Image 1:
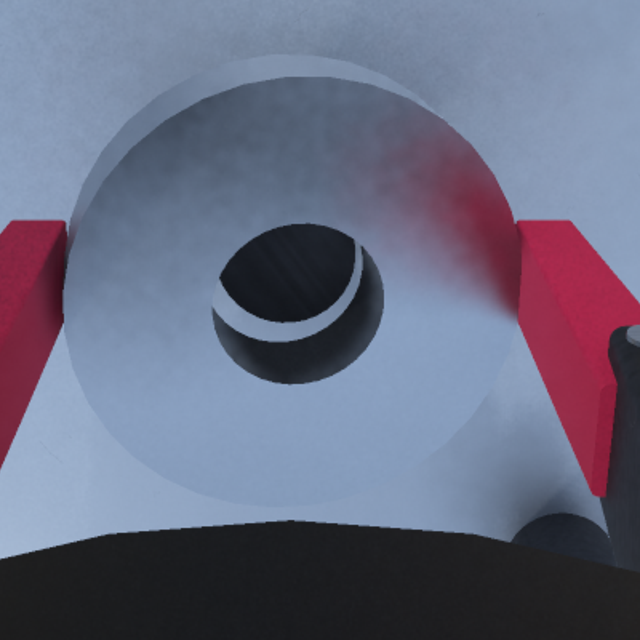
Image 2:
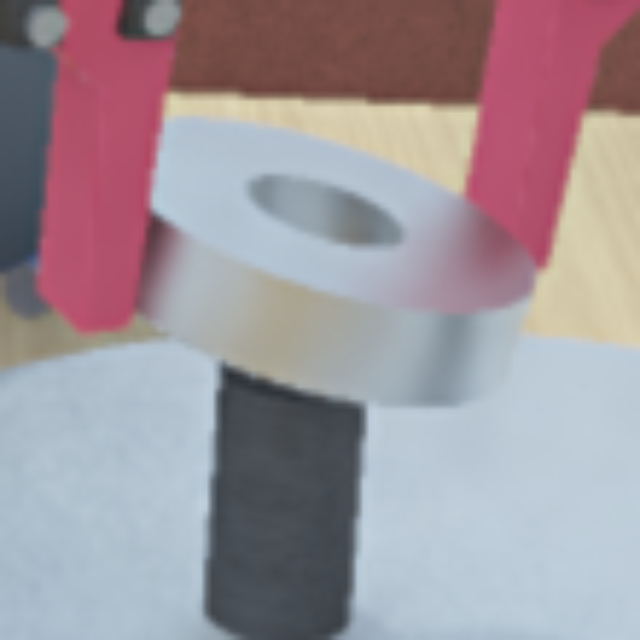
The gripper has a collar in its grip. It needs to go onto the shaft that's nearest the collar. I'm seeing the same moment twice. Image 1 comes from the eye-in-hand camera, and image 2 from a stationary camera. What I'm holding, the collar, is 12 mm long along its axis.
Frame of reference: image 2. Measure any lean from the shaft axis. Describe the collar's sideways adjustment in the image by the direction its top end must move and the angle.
Left, 12°
